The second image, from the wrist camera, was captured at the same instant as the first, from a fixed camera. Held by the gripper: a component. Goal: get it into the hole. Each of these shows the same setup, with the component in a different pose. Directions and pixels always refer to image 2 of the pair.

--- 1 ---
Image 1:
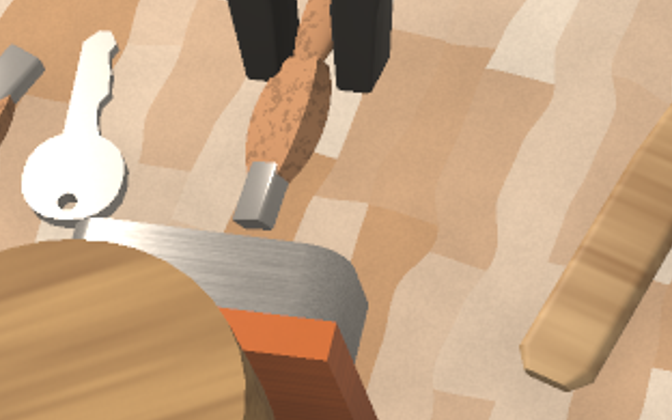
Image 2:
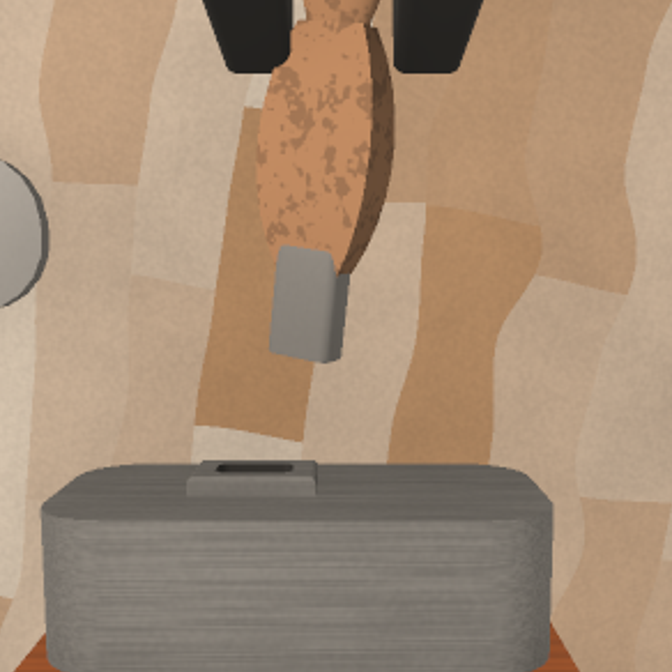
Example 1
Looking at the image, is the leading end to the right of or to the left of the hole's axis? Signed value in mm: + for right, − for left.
5.7
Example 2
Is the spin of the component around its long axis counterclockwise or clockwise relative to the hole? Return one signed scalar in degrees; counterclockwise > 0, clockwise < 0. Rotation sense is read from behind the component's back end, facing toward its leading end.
-26
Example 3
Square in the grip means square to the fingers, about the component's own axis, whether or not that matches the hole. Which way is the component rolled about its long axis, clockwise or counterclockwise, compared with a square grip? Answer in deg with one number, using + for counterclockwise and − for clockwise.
-27
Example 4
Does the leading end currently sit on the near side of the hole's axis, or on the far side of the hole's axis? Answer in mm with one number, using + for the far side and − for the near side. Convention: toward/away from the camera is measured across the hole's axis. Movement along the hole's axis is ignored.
5.7
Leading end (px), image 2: [304, 355]
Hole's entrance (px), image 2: [254, 468]
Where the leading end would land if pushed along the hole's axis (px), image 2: [305, 457]

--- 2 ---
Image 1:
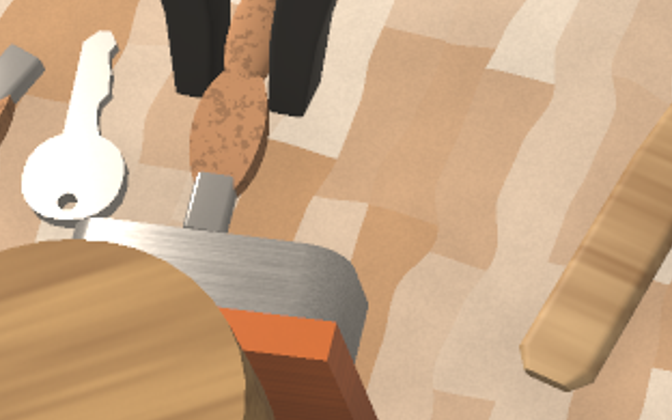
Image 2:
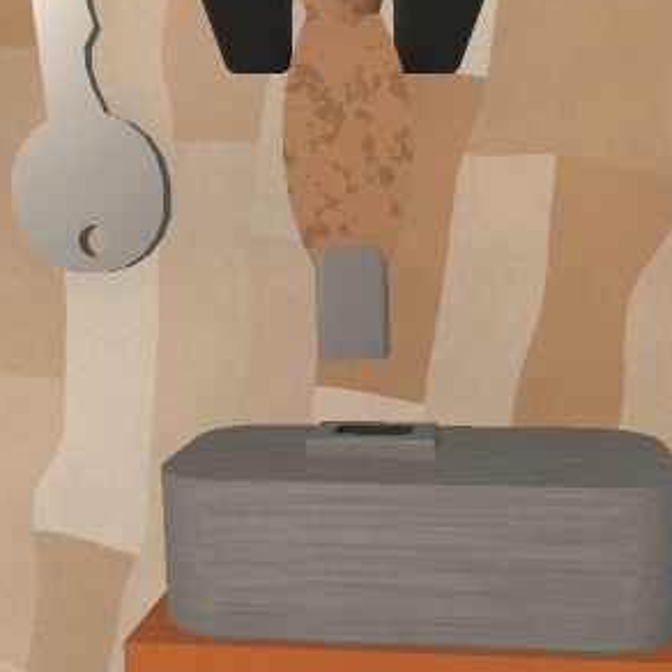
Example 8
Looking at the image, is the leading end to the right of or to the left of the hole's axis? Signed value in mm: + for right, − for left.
-2.1
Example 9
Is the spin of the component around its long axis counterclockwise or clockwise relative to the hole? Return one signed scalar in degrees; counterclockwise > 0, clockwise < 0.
7
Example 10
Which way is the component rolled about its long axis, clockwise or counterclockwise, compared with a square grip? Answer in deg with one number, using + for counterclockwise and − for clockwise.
0
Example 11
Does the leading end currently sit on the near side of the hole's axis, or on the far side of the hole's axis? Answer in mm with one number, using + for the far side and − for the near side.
4.2
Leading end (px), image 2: [354, 357]
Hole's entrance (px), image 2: [374, 429]
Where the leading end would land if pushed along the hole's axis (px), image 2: [354, 422]

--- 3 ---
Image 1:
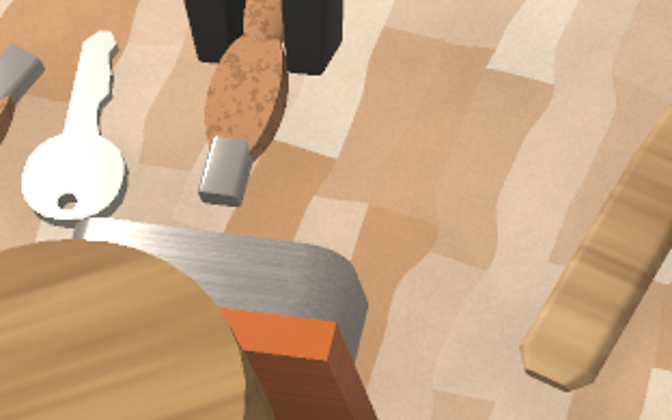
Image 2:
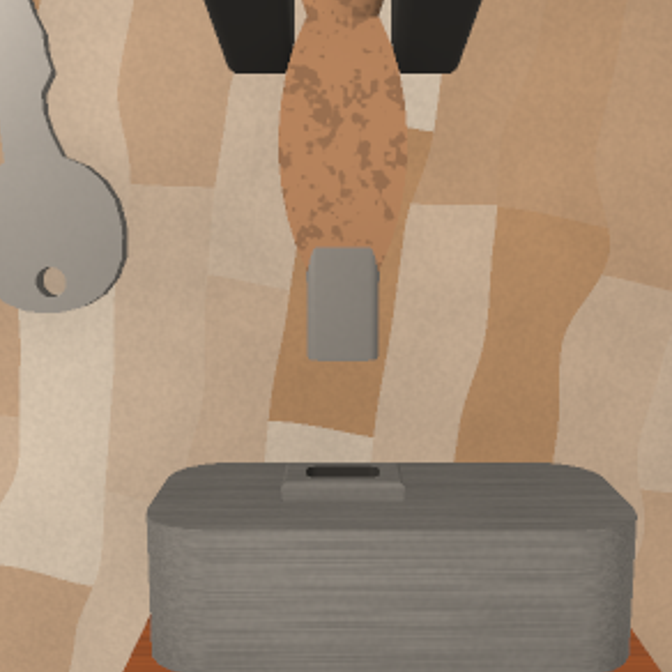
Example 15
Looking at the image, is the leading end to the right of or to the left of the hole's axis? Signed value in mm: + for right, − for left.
0.0
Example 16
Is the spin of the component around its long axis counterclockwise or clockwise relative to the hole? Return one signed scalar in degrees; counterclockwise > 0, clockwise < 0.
0
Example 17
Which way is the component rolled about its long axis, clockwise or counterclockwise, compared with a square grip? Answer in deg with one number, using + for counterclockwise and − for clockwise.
0
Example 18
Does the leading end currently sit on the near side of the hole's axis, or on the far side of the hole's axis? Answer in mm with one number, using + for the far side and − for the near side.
0.0
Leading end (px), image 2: [342, 358]
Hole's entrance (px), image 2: [342, 471]
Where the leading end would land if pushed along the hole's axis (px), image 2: [342, 471]

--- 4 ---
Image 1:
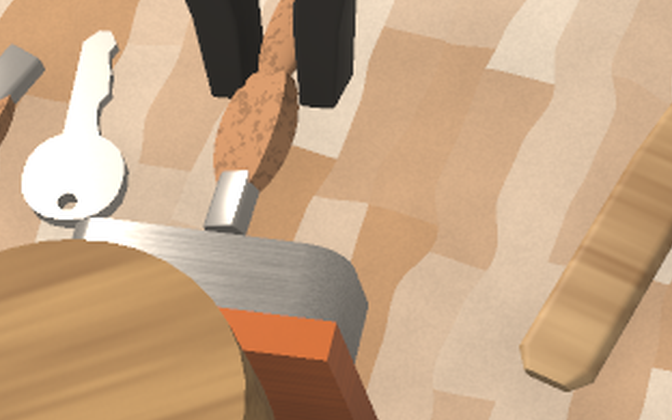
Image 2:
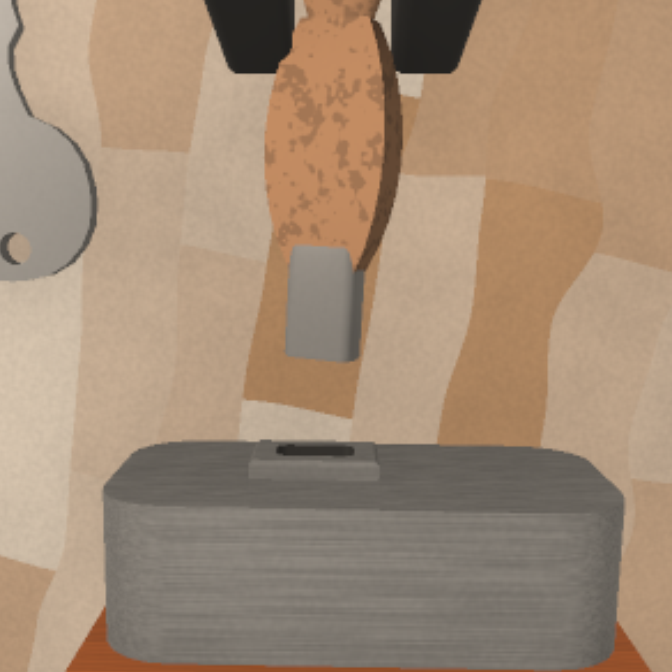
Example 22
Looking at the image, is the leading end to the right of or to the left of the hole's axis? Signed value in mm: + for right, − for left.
0.6
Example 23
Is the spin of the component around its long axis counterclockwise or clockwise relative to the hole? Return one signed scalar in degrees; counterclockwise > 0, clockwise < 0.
-21
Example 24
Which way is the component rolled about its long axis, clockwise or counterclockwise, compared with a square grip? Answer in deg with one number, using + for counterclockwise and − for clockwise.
-21
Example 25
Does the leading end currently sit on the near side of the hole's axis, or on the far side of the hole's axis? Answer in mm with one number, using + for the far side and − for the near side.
5.7
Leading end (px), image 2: [322, 357]
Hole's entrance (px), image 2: [315, 450]
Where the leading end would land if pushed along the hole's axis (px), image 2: [320, 439]

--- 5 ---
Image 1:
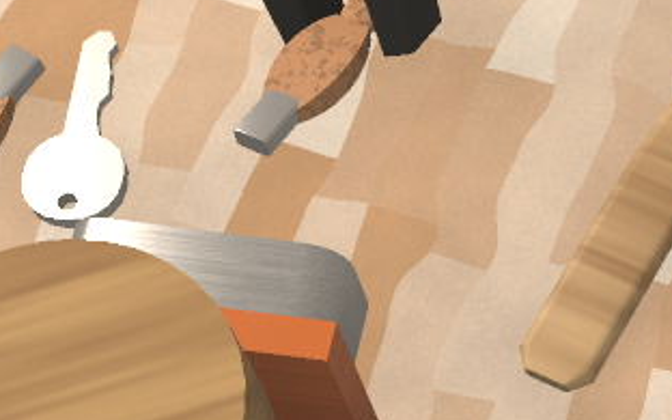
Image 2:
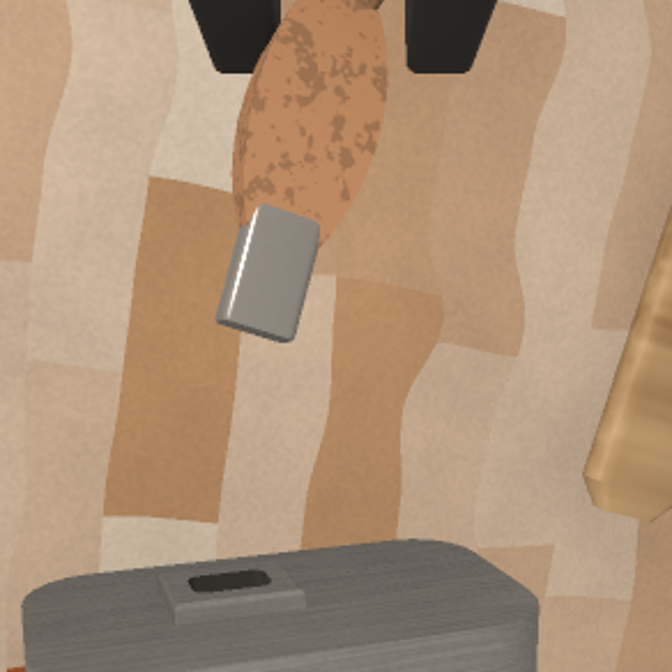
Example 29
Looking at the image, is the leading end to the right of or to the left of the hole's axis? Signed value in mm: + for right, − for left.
3.0
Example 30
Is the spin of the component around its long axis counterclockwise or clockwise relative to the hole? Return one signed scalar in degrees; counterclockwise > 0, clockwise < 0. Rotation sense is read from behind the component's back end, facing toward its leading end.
-1
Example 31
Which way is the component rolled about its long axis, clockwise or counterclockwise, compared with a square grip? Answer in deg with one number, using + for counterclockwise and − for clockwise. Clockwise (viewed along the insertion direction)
20
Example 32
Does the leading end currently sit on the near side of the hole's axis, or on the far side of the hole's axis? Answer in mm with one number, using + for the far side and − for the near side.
0.7
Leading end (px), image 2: [254, 331]
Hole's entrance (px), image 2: [229, 581]
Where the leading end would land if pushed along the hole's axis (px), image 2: [258, 577]

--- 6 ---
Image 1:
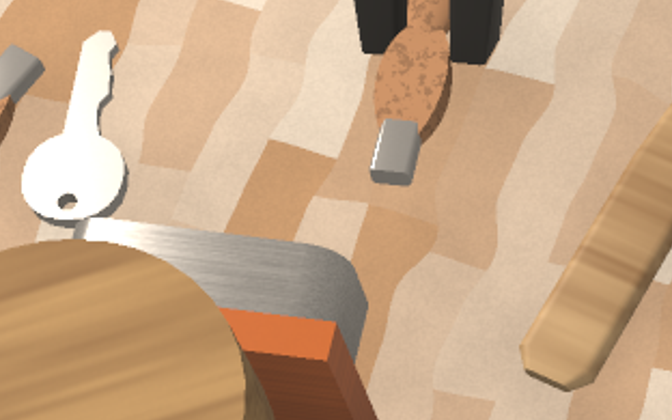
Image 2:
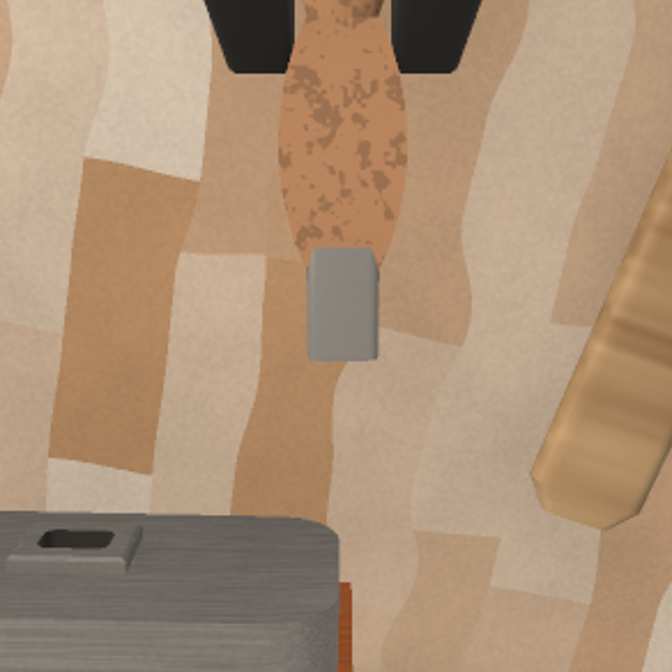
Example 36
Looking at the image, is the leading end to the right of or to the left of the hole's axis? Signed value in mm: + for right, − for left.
30.8
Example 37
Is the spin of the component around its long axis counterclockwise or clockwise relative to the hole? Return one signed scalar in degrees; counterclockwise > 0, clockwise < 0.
0
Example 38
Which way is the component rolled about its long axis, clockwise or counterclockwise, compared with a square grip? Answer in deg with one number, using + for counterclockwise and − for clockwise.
0
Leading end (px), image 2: [342, 358]
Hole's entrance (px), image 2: [76, 539]
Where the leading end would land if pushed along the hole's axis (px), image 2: [338, 542]
